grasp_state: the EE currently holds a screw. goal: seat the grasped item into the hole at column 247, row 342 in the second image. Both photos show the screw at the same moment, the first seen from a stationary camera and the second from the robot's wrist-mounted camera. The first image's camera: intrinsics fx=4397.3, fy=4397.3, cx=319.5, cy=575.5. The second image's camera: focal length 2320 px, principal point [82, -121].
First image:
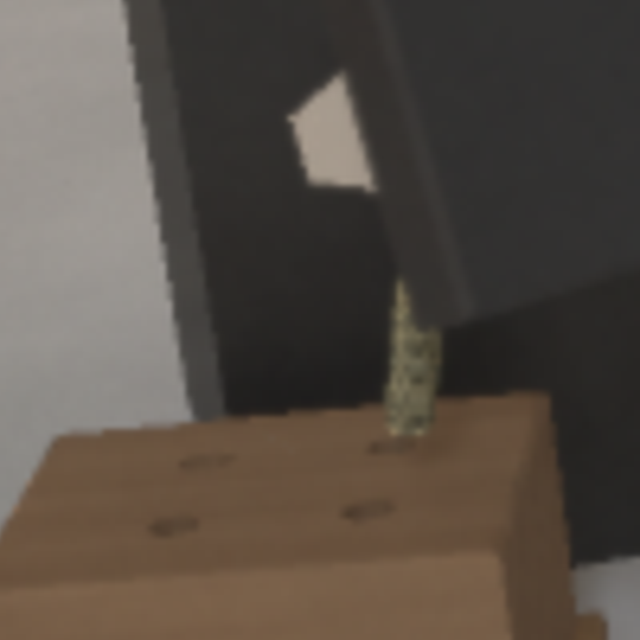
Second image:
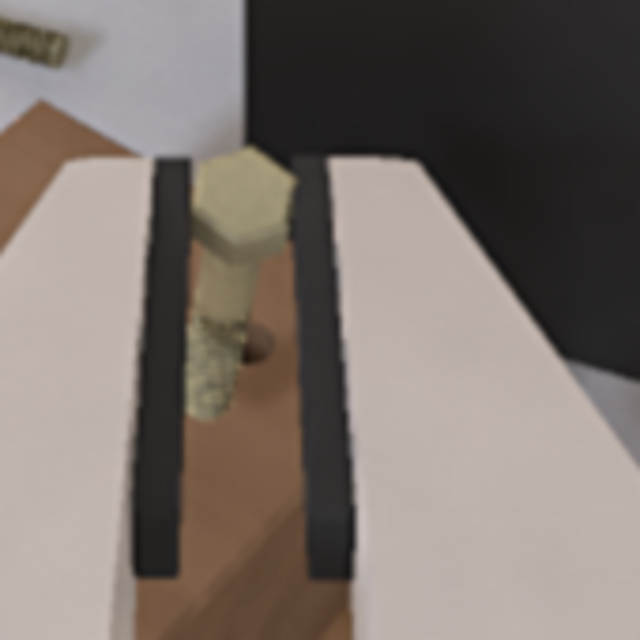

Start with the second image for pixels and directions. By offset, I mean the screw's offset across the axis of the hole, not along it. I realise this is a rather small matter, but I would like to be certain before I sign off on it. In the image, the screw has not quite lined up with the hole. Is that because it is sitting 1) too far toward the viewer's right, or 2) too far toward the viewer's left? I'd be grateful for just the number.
2
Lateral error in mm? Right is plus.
-3.2 mm
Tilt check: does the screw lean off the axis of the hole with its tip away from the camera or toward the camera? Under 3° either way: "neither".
Away
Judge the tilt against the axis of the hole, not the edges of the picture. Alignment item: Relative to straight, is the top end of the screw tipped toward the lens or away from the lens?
The top end is tipped 15° toward the lens.
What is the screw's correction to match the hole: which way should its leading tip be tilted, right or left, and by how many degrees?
Right, 5 degrees
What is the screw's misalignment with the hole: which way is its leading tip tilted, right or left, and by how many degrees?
Left, 5 degrees
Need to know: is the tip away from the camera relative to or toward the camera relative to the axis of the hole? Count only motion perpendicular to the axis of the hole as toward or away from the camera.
Toward
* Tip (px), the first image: [409, 424]
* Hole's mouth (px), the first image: [393, 445]
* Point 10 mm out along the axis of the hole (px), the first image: [376, 331]
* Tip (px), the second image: [205, 395]
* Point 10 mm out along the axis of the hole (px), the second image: [247, 255]
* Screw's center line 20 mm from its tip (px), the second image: [229, 269]
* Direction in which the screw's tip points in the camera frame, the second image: [-0.04, 0.60, 0.80]
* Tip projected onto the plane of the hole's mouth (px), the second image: [206, 438]
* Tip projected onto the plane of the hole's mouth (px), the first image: [417, 481]
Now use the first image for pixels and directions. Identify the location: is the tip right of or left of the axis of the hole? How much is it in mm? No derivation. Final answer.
1.6 mm right
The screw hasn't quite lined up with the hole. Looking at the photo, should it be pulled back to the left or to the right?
It should be pulled back to the left.
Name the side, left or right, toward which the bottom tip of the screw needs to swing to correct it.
right
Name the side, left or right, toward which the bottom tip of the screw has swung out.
left
